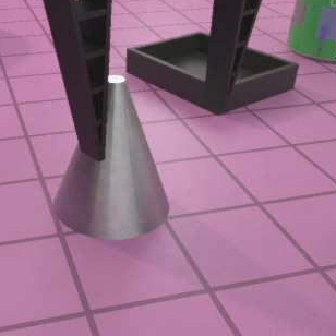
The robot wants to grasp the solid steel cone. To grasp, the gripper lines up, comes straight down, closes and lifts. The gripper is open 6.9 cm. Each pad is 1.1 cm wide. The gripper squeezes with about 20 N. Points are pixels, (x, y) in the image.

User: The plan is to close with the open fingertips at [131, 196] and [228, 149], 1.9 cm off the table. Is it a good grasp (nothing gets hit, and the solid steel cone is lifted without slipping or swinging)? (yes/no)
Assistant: no
